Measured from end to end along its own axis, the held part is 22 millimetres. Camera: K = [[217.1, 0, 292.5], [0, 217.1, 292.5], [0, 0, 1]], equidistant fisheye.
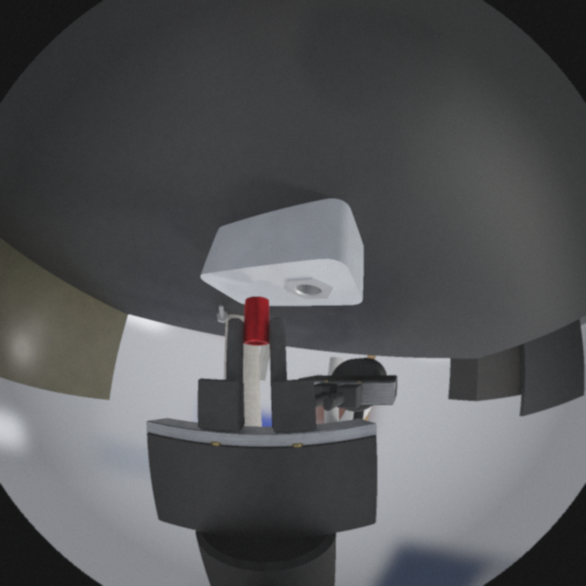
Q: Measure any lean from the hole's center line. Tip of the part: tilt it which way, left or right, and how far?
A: 11° to the right
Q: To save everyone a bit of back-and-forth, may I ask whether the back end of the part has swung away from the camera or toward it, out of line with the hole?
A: Toward
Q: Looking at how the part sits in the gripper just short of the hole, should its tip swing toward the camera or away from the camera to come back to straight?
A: Its tip should swing 5° toward the camera.
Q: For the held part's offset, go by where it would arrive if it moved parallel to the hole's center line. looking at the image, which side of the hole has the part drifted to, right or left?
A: left
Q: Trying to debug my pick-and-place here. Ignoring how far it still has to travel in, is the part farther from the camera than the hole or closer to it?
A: Farther
